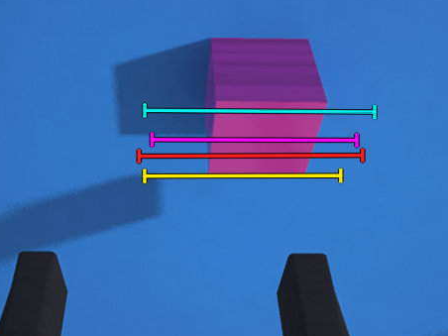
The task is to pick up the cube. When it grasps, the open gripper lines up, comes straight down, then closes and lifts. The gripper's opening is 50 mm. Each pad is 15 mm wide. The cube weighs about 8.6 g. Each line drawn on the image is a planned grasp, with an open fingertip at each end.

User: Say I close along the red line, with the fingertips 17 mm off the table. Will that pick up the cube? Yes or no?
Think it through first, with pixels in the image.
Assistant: Open fingertips: [139, 156] and [362, 155]
Way in: clear.
The fingers overlap it by 4 mm from their tips.
Width at the pads: 20 mm
Once gripped, the pads press on it head-on.
Weight: about 8.6 g
Center of mass: [258, 107], 7 mm horizontally from the middle of where it's gripped
The pads can hold that.
Answer: Yes
